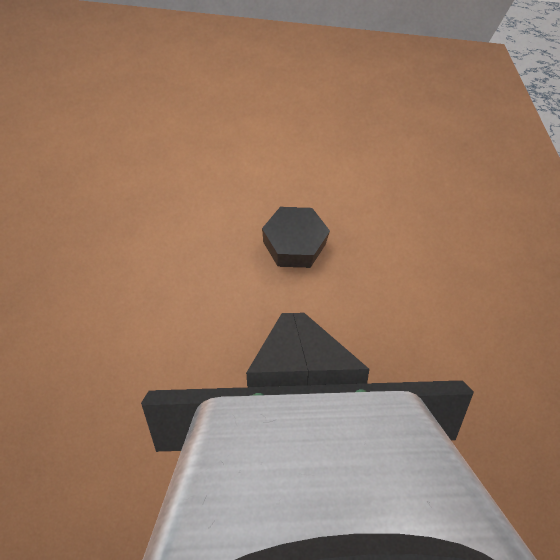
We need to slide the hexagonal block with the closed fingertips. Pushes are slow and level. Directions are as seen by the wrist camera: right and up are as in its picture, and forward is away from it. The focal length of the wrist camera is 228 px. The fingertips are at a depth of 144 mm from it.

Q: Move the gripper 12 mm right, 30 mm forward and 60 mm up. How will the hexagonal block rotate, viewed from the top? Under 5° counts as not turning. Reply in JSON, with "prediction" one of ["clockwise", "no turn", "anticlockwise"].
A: {"prediction": "anticlockwise"}
